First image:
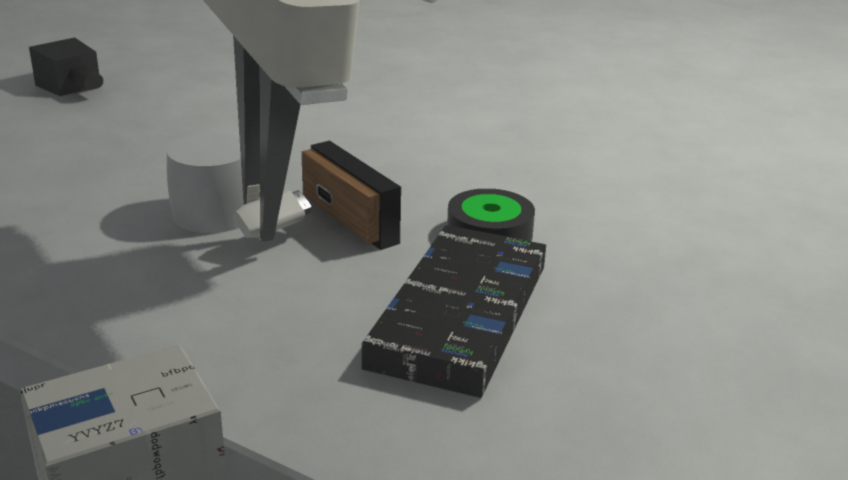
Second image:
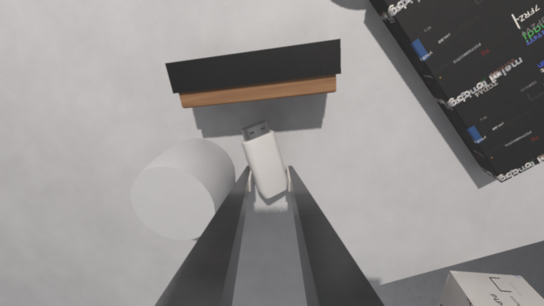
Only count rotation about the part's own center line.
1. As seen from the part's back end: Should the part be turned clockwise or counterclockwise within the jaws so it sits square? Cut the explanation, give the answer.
Counterclockwise
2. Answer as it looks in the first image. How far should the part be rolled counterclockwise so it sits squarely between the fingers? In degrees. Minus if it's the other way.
+26
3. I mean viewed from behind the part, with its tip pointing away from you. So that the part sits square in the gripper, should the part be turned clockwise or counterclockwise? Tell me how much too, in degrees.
26 deg counterclockwise
